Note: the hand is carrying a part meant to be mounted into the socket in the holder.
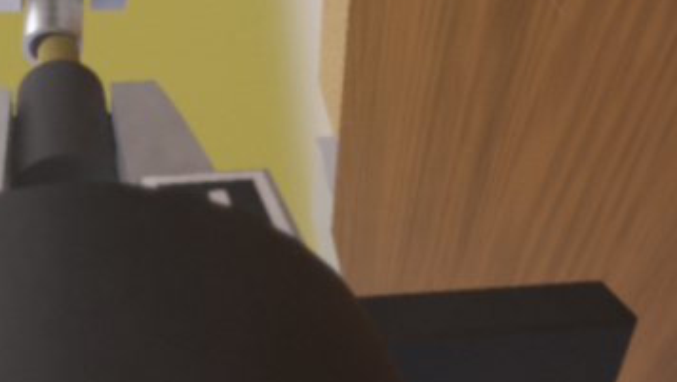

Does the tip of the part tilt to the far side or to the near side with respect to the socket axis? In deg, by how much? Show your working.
If it were straight, the part would be seen about 46° from end-on
It's seen about 26° from end-on
Its rear end leans 46 - 26 = 20° to the near side, so its tip points to the far side
Answer: 20° to the far side
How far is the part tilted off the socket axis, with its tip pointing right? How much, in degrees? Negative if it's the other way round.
-3
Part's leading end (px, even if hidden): (58, 53)
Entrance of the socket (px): (51, 48)
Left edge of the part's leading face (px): (39, 52)
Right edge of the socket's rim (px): (73, 49)
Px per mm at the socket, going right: 4.9
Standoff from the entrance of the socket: 1.5 mm
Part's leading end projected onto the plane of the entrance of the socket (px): (59, 48)
